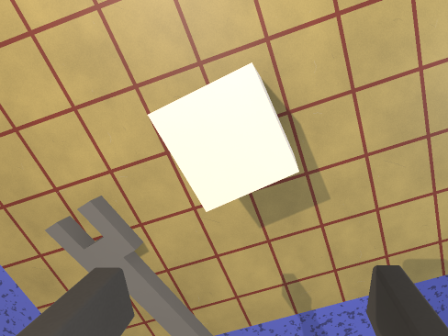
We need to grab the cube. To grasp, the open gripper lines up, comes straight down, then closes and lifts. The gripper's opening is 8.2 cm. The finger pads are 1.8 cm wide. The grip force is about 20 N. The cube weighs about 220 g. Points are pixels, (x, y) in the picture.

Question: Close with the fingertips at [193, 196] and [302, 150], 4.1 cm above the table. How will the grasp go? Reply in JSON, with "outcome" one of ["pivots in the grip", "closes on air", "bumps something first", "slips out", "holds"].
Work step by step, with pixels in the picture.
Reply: Way in: clear.
The fingers overlap it by 2.2 cm from their tips.
Width at the pads: 6.2 cm
Once gripped, the pads press on it head-on.
Weight: about 220 g
Center of mass: [236, 138], 2.7 cm horizontally from the middle of where it's gripped
The pads can hold that.
Answer: {"outcome": "holds"}
